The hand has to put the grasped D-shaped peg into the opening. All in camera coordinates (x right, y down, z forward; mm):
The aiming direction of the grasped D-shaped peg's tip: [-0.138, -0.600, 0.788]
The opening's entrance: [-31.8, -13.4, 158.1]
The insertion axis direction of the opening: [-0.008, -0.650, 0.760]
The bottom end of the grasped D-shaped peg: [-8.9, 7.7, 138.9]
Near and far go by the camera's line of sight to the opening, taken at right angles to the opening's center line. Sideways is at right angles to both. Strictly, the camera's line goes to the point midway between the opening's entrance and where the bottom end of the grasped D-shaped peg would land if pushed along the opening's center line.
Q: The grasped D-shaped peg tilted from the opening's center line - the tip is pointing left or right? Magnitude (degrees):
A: Left, 7 deg
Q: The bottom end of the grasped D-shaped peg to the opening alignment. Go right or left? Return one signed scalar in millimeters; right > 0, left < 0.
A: -23
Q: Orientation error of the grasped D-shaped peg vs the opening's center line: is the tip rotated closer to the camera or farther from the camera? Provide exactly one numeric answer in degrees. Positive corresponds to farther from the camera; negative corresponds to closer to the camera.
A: 5
